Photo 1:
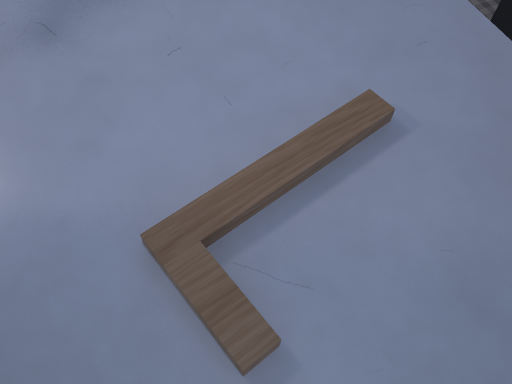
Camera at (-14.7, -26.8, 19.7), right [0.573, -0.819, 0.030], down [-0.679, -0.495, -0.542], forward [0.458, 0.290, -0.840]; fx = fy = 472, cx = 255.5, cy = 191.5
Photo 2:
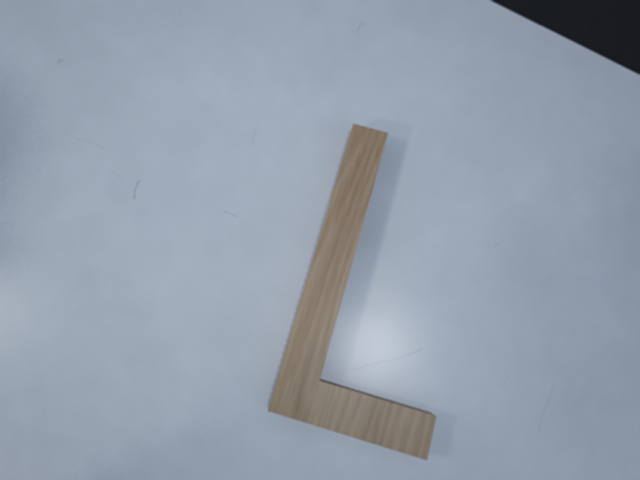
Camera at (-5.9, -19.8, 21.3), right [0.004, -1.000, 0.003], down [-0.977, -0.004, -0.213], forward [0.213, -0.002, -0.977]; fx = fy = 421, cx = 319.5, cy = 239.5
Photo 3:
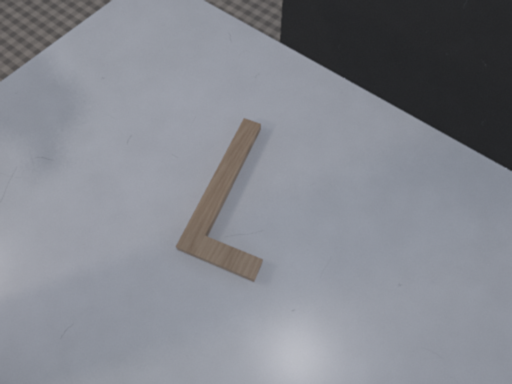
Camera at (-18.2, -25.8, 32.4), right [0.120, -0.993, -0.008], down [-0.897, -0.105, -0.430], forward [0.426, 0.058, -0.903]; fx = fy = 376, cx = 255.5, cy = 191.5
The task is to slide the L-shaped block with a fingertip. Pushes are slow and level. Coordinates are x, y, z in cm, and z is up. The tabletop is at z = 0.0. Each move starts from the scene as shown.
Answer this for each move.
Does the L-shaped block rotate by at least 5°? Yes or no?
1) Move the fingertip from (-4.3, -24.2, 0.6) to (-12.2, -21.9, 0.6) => Yes
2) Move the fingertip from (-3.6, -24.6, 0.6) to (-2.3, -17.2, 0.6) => Yes
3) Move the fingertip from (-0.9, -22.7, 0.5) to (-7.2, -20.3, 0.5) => No
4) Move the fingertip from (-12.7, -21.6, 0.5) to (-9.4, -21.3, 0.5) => No
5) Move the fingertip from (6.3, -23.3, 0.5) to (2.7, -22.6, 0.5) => No
